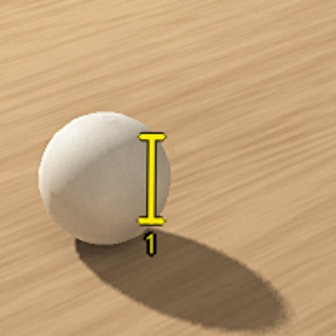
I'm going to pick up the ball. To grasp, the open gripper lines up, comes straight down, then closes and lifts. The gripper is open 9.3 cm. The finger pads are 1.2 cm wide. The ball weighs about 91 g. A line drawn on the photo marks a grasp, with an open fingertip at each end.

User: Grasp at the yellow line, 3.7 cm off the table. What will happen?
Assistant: It slips out of the fingers as they lift.
